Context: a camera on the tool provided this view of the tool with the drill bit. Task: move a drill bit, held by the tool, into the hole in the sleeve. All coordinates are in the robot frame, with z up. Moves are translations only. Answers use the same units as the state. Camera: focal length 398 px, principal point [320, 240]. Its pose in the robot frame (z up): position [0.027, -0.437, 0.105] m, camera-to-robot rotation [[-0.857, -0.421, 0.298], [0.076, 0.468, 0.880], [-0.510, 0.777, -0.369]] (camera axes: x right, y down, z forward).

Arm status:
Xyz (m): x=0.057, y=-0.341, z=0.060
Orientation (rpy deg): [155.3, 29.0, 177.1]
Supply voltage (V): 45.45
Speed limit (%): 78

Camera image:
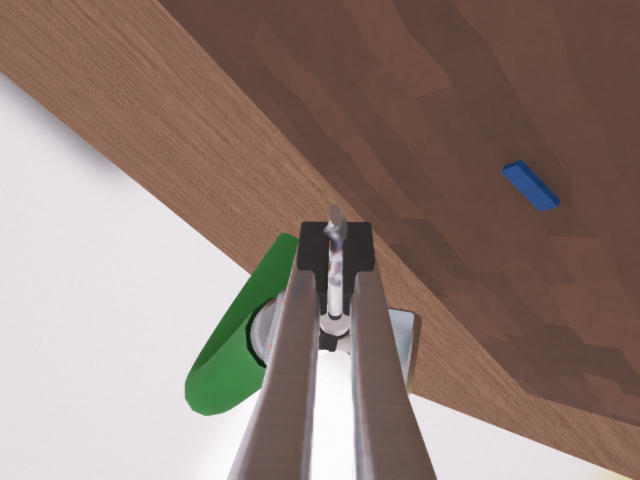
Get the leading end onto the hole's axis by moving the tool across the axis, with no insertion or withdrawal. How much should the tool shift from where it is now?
x=0.001, y=0.000, z=-0.002
